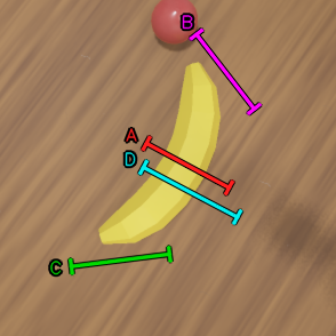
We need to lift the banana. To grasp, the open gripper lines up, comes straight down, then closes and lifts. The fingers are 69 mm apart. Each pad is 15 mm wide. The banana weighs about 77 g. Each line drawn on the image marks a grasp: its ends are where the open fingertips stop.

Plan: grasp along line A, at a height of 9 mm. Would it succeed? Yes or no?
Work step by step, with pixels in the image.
Open fingertips: (146, 143) and (229, 187)
Way in: clear.
The fingers overlap it by 19 mm from their tips.
Width at the pads: 32 mm
Once gripped, the pads press on it head-on.
Weight: about 77 g
Center of mass: (175, 162), 7 mm horizontally from the middle of where it's gripped
The pads can hold that.
Answer: Yes
